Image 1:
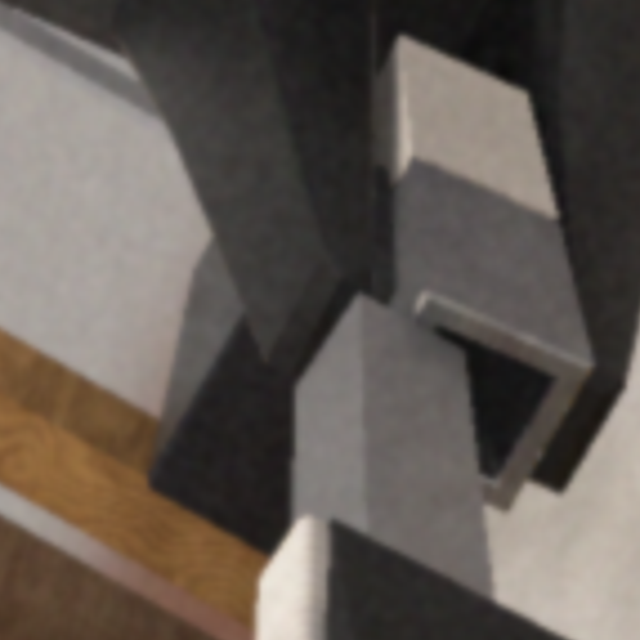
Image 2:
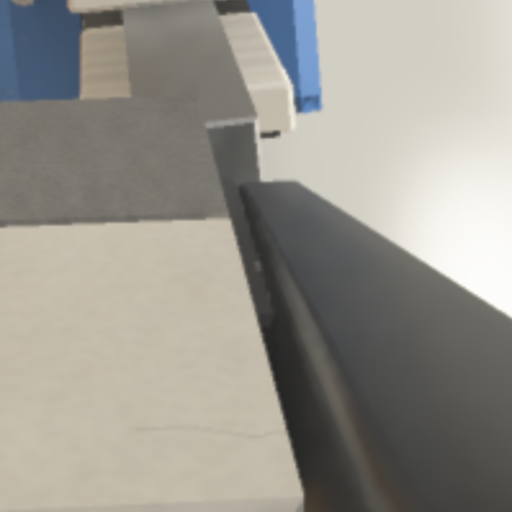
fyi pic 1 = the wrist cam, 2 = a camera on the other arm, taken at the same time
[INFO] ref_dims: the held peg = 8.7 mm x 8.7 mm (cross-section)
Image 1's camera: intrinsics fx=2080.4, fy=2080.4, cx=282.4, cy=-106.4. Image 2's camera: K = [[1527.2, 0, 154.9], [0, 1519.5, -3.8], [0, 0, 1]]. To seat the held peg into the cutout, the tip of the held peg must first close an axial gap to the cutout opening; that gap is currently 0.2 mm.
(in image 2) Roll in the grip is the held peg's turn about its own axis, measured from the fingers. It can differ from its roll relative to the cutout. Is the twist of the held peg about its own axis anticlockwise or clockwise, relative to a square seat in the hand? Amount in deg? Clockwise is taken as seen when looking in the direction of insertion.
Clockwise, 1°
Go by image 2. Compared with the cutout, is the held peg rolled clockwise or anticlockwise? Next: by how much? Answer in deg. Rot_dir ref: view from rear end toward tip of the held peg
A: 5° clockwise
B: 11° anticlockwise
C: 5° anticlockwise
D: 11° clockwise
A
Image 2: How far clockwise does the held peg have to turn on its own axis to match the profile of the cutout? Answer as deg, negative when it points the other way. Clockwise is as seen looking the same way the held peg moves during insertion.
-5
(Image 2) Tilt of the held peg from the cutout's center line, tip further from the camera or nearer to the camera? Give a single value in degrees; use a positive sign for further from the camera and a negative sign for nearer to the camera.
0
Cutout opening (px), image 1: [467, 405]
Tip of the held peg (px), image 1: [379, 365]
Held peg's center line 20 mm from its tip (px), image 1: [387, 524]
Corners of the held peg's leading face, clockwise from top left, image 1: [359, 290], [463, 347], [399, 440], [296, 384]
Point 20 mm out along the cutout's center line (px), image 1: [487, 568]
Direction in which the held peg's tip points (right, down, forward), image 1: [0.02, -0.27, 0.96]
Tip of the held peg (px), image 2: [203, 183]
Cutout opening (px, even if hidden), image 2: [101, 190]
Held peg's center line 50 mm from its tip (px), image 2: [167, 27]
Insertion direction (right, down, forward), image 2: [0.04, 0.20, -0.98]
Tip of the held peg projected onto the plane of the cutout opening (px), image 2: [203, 184]
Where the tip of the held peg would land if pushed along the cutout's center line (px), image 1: [379, 364]
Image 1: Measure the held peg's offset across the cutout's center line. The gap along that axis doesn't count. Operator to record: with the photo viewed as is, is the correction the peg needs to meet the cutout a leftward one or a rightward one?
Rightward
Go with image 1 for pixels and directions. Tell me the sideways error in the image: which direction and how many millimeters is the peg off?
Left, 6 mm
